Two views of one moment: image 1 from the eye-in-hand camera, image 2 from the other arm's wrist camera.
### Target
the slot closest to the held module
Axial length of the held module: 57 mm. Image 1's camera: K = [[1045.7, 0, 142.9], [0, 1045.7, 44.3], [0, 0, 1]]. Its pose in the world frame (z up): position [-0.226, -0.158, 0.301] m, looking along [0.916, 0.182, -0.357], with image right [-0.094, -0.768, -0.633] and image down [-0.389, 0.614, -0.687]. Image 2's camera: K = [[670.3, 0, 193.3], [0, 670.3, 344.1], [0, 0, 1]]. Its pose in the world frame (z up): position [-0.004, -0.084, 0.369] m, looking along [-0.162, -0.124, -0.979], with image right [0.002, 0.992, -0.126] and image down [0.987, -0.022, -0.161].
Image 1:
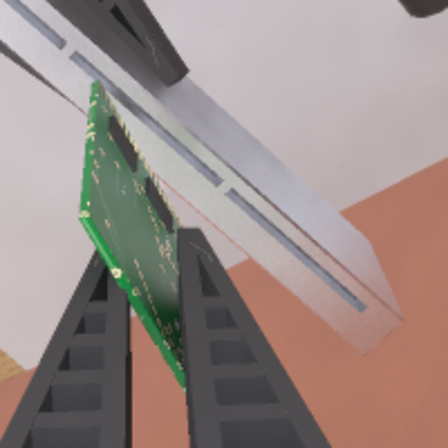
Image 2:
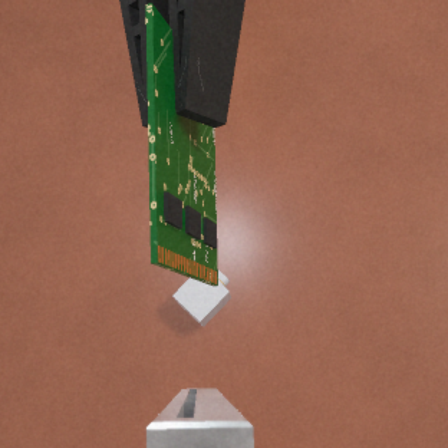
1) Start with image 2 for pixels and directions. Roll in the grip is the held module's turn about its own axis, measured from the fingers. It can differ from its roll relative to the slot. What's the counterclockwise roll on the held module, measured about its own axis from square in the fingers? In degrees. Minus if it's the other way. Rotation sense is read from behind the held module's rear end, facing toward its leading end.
26
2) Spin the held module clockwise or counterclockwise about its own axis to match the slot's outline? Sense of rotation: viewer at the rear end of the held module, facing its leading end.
Counterclockwise
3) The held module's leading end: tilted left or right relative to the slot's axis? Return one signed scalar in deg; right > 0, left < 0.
0
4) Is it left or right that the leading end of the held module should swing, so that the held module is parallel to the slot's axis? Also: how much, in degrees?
0°
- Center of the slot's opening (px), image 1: [148, 120]
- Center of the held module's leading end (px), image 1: [150, 175]
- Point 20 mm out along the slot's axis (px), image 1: [149, 156]
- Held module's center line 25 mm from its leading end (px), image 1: [153, 235]
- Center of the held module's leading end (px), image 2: [188, 276]
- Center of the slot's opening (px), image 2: [190, 397]
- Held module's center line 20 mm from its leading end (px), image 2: [187, 196]
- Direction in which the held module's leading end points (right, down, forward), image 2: [0.02, 1.00, -0.04]
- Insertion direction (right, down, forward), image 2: [0.02, 1.00, -0.04]
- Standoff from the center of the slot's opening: 30.0 mm
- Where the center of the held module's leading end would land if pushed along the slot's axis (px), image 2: [190, 397]
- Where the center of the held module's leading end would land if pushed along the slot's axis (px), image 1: [147, 119]
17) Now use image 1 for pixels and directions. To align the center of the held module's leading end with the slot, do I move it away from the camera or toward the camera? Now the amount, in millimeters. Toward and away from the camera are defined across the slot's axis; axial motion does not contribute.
Away, 0.2 mm
